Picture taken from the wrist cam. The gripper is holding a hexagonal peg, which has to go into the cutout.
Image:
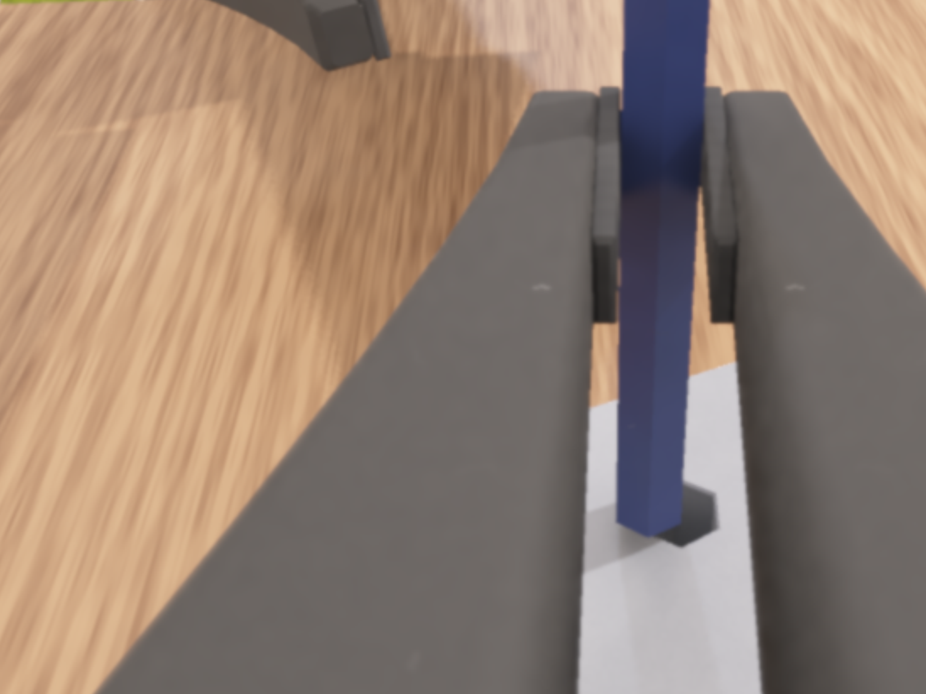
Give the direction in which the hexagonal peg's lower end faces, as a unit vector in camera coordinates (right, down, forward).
[-0.02, 0.84, 0.54]
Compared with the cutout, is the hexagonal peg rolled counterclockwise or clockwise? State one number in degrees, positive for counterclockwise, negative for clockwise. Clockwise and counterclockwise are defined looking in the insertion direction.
-2.0
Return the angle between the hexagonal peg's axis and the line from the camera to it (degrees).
41.3
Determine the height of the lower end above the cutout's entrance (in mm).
2
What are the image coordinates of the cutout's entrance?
[678, 511]
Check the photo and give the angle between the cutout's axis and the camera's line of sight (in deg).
41.2
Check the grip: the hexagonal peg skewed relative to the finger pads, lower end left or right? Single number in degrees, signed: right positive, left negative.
-1.2
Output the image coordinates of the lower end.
[648, 508]
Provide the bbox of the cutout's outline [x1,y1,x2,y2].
[641, 481, 717, 544]
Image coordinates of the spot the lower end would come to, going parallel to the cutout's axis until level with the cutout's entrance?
[648, 519]
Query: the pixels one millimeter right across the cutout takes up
8.6
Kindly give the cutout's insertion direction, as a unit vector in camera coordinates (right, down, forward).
[0.00, 0.84, 0.54]
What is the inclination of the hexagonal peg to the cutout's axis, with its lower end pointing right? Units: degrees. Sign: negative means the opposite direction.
-1.2
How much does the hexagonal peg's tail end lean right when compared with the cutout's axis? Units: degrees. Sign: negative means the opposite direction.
+1.2
